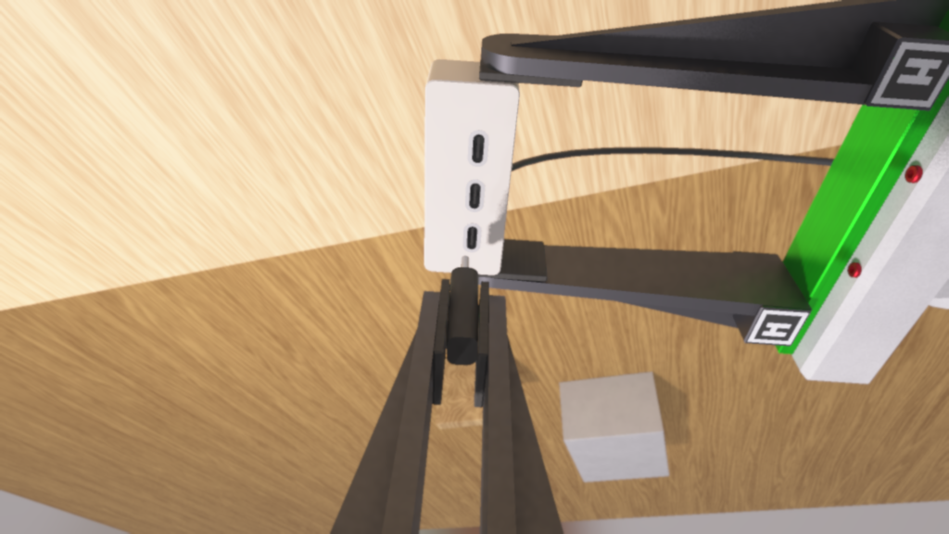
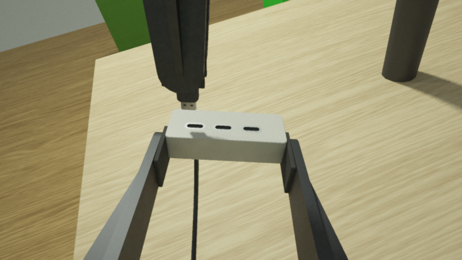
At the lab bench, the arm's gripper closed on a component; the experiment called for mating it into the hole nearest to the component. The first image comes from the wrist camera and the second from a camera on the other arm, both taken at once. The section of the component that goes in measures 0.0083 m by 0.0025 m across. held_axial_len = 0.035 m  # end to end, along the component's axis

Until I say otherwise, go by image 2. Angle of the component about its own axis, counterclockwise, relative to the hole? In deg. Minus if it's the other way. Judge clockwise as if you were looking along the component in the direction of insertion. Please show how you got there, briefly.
Across its leading end, its midline runs from [181, 108] to [196, 109]
Matched to the hole, that would run from [181, 108] to [196, 109]
So it's rolled about 0°
Answer: 0
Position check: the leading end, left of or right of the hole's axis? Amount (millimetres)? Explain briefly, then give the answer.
Leading end at [188, 108], hole at [195, 126]
Gap along the axis ≈ 10.2 mm
Pushed straight in, it lands at [189, 123]
Its miss has a component of 5.1 px left
Scale that way ≈ 1.82 px/mm
Offset = 5.1 / 1.82 = 2.8 mm
Answer: Left, 2.8 mm
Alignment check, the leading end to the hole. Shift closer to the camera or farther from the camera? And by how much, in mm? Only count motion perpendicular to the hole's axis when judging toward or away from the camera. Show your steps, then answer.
Image 2: leading end at [188, 108], hole at [195, 126]
Image 1: leading end at [464, 265], hole at [472, 238]
Let g be the gap along the axis, d the offset away from image 2's camera, and s the offset to the right in image 2
s ≈ -2.8 mm
In image 2 it looks 9.2 mm out along the axis: 0.77 g + 0.64 d + 0.01 s = 9.2
In image 1 it looks -1.8 mm across the axis (right is positive): -0.99 d - 0.15 s = -1.8
Solving: g = 10.1 mm, d = 2.2 mm
Answer: Closer, 2.2 mm
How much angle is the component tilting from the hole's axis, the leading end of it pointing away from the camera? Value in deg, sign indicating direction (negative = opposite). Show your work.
If it were straight, the component would be seen about 54° from end-on
It's seen about 52° from end-on
Its back end leans 54 - 52 = 2° closer to the camera, so its leading end points farther from the camera
Answer: 2
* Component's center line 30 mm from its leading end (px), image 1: [462, 336]
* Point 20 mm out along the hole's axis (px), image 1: [469, 278]
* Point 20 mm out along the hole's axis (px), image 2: [193, 95]
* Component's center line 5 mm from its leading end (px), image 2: [188, 101]
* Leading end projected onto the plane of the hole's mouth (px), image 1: [466, 245]
